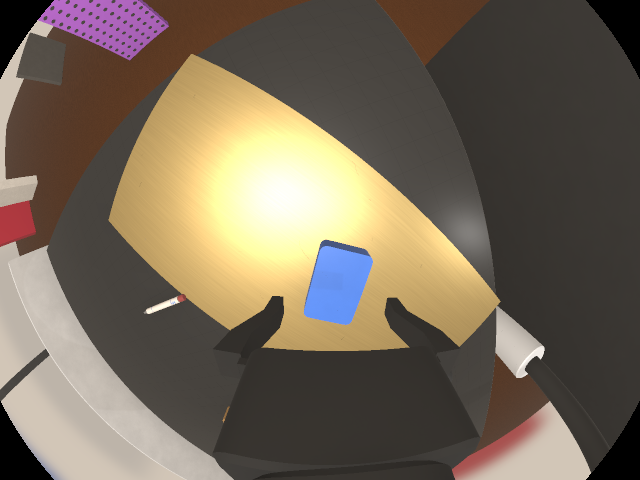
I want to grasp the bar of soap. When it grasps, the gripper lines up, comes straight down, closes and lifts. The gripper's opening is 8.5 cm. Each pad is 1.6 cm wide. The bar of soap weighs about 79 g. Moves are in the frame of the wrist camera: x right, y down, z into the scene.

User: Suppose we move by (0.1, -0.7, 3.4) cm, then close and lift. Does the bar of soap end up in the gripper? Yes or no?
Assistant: No
